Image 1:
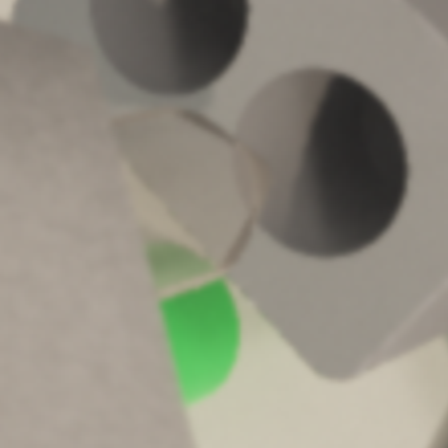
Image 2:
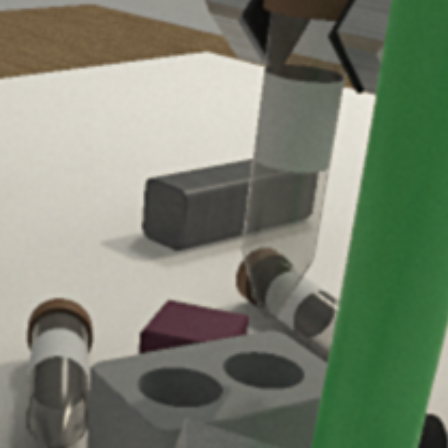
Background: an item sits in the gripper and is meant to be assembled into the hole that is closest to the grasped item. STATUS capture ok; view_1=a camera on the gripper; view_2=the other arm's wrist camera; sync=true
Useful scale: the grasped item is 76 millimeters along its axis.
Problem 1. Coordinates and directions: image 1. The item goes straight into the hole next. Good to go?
Yes. It's lined up and straight, so slide it straight in.
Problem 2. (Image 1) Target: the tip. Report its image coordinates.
[252, 174]
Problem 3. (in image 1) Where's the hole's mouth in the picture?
[317, 163]
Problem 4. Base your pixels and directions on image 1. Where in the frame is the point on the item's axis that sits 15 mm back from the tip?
[178, 195]
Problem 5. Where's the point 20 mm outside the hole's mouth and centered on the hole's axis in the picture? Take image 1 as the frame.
[227, 189]
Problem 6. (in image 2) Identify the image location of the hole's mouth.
[263, 370]
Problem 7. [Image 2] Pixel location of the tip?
[268, 314]
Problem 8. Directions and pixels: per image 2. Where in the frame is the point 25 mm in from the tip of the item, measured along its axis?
[283, 215]
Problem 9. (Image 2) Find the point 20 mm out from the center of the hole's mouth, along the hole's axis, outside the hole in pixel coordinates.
[274, 296]
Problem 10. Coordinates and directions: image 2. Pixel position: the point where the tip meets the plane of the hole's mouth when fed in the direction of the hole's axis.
[260, 369]
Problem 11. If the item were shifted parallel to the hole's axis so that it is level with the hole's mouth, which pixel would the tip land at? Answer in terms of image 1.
[318, 156]
